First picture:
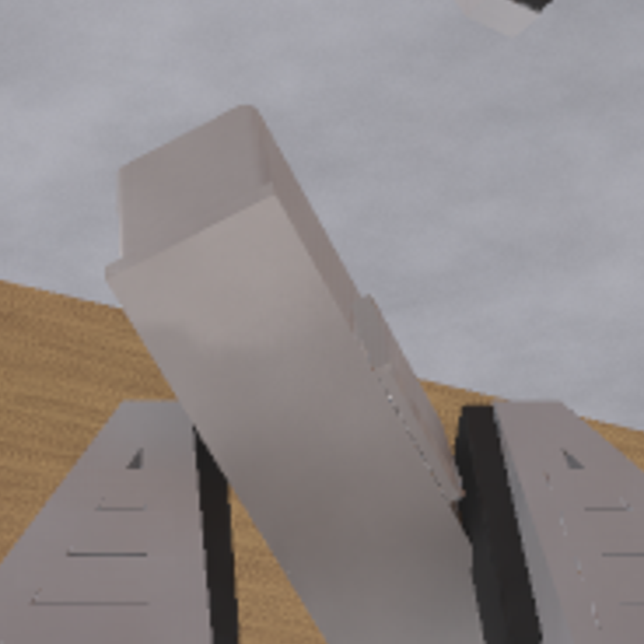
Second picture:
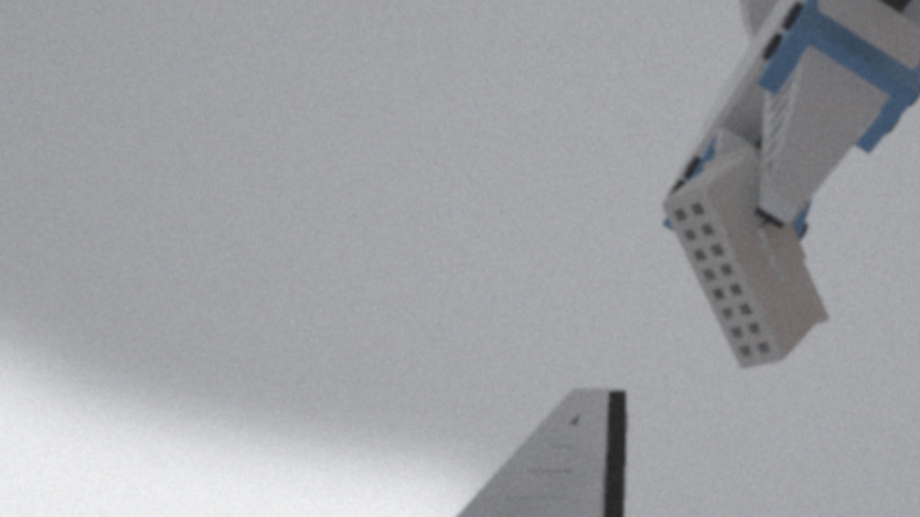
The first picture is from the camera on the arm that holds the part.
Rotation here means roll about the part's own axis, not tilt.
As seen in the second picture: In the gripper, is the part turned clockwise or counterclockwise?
Clockwise
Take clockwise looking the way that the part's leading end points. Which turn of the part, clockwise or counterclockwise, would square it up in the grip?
Clockwise
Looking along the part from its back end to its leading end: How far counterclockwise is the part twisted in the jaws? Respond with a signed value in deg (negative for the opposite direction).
29
